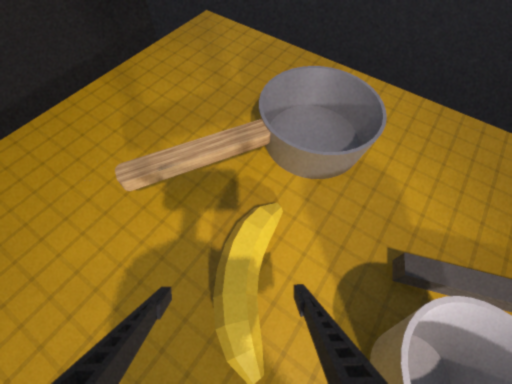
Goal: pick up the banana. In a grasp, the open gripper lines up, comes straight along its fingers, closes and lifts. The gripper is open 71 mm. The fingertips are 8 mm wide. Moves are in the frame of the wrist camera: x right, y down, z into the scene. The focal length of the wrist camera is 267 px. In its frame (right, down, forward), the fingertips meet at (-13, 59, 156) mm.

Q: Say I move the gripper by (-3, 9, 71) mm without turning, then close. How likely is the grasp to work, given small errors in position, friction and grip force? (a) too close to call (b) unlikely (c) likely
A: c

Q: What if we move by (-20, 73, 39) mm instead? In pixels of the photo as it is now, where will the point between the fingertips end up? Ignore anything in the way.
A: (210, 372)

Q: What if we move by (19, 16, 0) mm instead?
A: (265, 319)

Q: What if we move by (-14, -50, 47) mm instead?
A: (220, 203)

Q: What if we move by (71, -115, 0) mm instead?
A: (354, 95)

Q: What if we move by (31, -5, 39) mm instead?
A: (279, 265)

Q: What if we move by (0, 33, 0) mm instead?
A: (233, 348)

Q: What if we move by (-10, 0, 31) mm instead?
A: (222, 275)

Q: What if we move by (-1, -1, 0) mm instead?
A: (230, 290)
